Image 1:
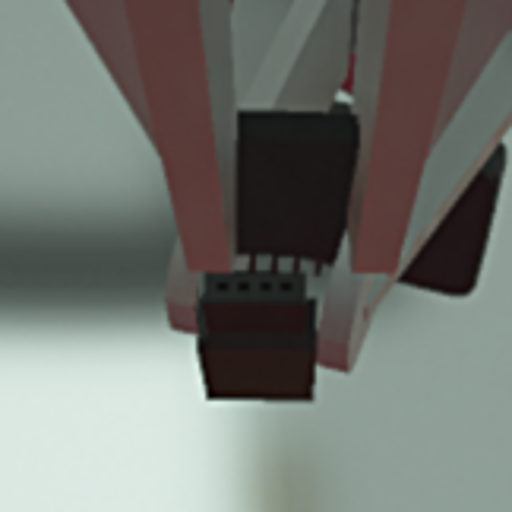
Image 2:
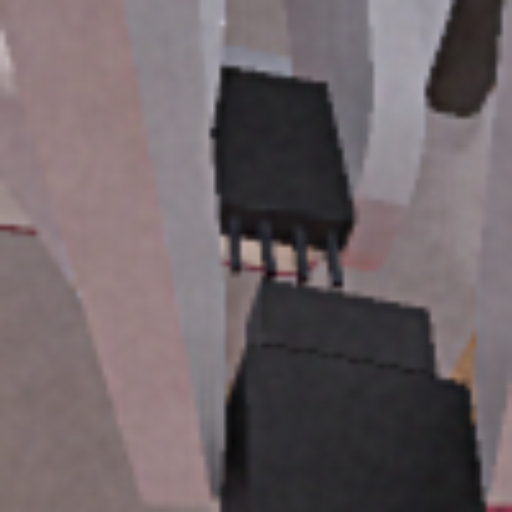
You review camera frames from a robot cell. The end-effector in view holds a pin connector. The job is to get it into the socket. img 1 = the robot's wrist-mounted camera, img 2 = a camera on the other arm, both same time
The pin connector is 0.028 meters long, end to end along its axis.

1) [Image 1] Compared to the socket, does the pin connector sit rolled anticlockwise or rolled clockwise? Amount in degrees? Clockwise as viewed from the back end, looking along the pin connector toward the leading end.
0°
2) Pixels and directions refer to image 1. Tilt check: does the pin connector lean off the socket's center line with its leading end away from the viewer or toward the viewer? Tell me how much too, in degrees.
away, 3°
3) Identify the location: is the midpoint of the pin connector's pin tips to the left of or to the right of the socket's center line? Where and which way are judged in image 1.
right
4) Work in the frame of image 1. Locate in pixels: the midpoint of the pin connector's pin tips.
(284, 272)
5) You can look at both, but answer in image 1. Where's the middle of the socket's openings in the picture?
(254, 286)
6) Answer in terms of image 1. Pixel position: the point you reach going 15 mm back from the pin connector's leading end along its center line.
(291, 202)
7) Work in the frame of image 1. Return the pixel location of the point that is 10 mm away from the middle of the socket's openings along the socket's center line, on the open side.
(251, 239)
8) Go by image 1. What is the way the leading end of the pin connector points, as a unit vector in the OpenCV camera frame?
[-0.06, 0.26, 0.96]
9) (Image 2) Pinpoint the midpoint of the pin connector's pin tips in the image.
(287, 277)
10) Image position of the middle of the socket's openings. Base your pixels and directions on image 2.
(336, 313)
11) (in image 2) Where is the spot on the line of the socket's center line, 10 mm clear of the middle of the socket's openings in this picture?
(330, 230)
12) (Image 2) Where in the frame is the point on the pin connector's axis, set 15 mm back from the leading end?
(271, 167)
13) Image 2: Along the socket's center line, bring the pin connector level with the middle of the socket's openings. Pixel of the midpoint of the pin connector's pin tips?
(288, 303)
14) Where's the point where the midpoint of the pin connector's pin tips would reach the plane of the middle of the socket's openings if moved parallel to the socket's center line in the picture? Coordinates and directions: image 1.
(284, 285)
